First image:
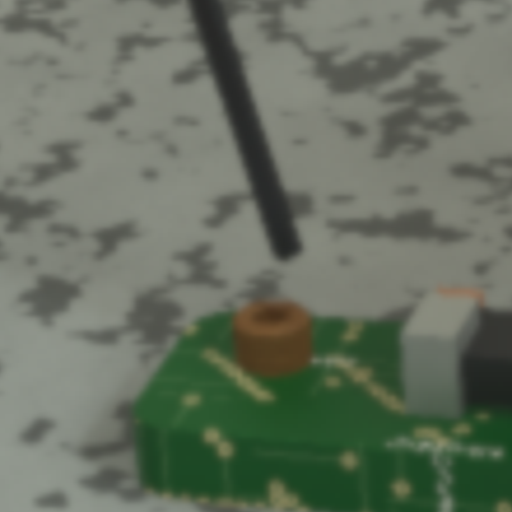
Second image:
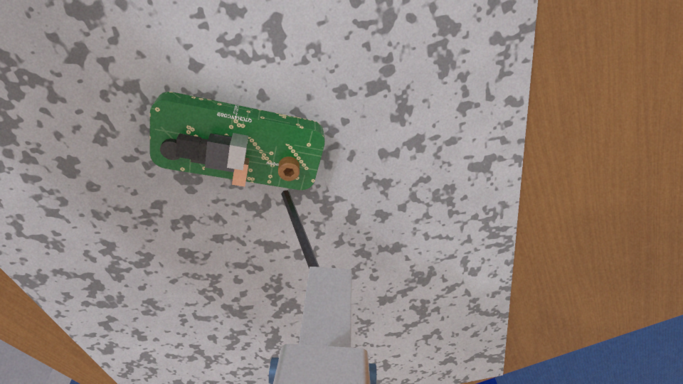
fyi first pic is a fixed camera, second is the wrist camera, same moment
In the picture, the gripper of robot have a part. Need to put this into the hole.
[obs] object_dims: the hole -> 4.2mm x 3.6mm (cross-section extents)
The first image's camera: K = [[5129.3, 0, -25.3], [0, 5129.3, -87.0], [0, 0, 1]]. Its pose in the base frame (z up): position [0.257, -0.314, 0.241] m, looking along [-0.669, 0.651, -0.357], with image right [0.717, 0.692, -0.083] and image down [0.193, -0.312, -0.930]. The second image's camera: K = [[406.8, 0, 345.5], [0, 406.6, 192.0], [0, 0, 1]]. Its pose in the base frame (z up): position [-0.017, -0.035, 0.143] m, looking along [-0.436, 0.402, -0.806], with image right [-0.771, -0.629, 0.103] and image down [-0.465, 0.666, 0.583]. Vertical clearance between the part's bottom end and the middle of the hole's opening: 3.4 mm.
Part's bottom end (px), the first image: (289, 255)
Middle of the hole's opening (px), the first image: (271, 314)
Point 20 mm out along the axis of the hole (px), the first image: (258, 135)
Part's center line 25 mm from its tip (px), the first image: (215, 34)
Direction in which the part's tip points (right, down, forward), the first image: [0.32, 0.92, 0.25]
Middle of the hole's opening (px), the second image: (288, 172)
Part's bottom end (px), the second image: (285, 192)
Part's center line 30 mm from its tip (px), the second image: (307, 249)
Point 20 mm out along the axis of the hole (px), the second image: (288, 205)
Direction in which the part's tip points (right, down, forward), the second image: [-0.34, -0.61, 0.71]
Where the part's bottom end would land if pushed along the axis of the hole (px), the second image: (285, 187)
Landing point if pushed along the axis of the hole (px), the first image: (291, 285)
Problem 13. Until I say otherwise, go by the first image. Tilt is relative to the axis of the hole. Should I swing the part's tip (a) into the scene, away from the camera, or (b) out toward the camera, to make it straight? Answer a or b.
a
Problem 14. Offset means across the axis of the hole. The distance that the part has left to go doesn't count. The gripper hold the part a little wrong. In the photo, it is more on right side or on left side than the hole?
Right side
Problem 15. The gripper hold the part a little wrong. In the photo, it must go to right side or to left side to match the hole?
Left side
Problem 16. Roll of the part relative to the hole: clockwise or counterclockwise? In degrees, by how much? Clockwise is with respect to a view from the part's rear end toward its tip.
Can't tell exactly from this view: probably between 10° clockwise and 22° counterclockwise. A closer look or another angle would help.
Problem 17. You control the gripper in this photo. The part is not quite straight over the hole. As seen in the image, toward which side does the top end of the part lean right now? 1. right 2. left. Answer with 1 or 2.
2
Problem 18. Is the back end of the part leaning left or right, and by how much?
Left, 14°
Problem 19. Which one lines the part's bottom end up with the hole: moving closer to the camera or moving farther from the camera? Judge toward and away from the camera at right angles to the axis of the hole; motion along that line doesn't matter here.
Closer
